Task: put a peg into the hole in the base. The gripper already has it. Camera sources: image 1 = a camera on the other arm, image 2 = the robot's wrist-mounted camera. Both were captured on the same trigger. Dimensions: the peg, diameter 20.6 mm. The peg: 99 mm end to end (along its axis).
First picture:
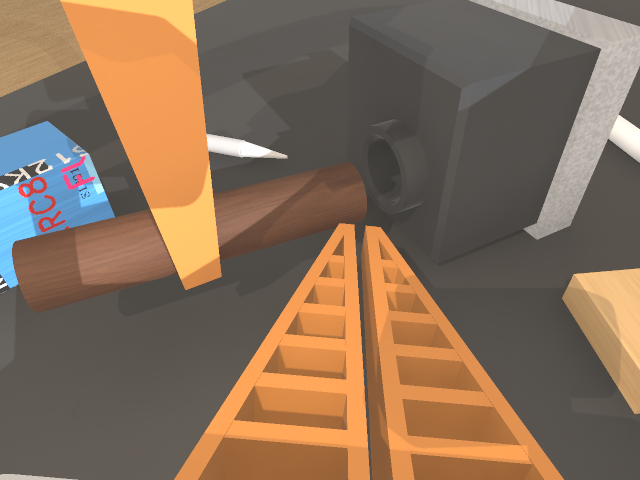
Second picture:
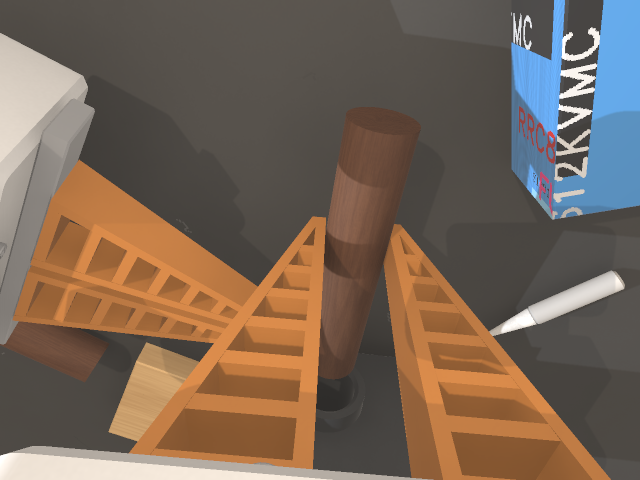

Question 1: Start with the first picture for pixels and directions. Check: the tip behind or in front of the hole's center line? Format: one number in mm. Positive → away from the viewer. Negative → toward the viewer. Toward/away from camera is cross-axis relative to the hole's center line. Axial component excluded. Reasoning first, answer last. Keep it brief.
The first picture: tip at (352, 191), hole at (380, 171)
The second picture: tip at (330, 357), hole at (327, 384)
Let g be the gap along the axis, d the offset away from the first picture's camera, and s the offset downward in the first picture
s ≈ 3.8 mm
In the first picture it looks 11.1 mm out along the axis: 0.88 g + 0.47 d - 0.01 s = 11.1
In the second picture it looks -0.8 mm across the axis (right is positive): 0.71 d - 0.7 s = -0.8
Solving: g = 11.3 mm, d = 2.6 mm
=> 2.6

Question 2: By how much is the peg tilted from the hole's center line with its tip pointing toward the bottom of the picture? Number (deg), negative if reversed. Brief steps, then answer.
Tip at (352, 191)
50 mm back along its center line: (207, 230)
If it were straight, that would be at (210, 238)
The difference has a component of 8.9 px toward the top of the picture
At about 3.28 px/mm, that's 8.9 / 3.28 = 2.7 mm
Its rear end leans asin(2.7 / 50) = 3° that way, so its tip points toward the bottom of the picture
=> 3

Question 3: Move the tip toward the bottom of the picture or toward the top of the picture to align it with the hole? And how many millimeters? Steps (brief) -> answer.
Tip at (352, 191), hole at (380, 171)
Gap along the axis ≈ 11.2 mm
Pushed straight in, it lands at (380, 182)
Its miss has a component of 11.2 px toward the bottom of the picture
Scale that way ≈ 2.91 px/mm
Offset = 11.2 / 2.91 = 3.8 mm
=> up, 3.8 mm

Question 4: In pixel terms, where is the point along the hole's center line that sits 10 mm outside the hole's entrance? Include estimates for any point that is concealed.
(355, 179)

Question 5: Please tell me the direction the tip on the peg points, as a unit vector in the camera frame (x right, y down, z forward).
[0.91, -0.27, 0.31]

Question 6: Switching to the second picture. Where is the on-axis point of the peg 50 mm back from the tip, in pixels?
(351, 261)

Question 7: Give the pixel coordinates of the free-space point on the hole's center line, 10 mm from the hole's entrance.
(330, 368)

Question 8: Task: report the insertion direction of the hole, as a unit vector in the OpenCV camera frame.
[-0.09, 0.84, 0.54]

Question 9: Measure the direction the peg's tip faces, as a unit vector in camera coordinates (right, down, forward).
[-0.13, 0.81, 0.57]

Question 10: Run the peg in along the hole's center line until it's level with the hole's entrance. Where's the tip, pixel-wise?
(327, 375)

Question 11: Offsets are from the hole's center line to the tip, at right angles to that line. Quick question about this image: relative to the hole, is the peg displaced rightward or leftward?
It's displaced leftward.

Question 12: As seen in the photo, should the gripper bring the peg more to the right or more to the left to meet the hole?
It should bring it more to the right.
